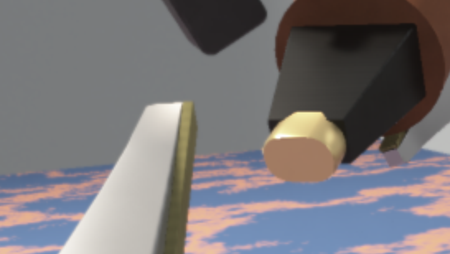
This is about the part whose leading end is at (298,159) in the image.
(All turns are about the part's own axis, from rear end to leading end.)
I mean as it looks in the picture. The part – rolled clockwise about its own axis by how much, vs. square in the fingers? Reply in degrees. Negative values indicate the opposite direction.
19
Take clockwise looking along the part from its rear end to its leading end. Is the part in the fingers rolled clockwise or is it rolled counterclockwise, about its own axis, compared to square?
counterclockwise
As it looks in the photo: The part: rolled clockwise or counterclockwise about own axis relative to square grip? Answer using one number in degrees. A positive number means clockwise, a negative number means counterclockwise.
19
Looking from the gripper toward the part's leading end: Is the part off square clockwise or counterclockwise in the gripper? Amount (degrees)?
counterclockwise, 19 degrees
